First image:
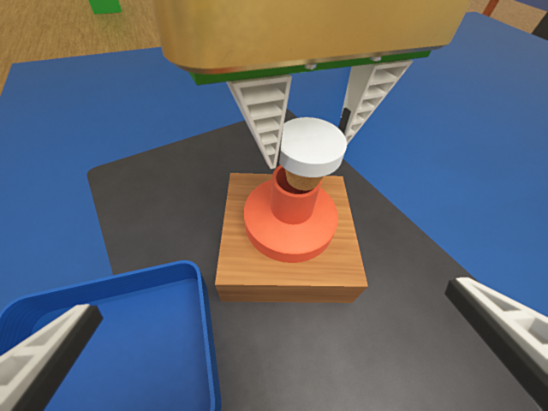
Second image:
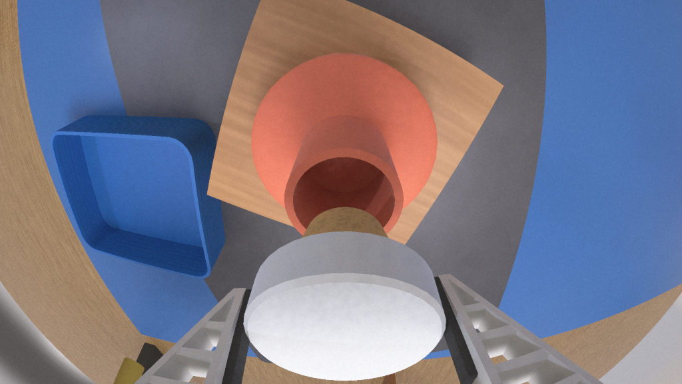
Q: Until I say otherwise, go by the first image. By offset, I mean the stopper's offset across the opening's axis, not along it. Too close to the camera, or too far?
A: Too close.
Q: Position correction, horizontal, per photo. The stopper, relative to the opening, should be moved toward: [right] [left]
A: Left
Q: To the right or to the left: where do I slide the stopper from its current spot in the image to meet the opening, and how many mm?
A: To the left, 4.3 mm
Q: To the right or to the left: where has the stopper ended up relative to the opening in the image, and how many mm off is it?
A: To the right, 4.3 mm
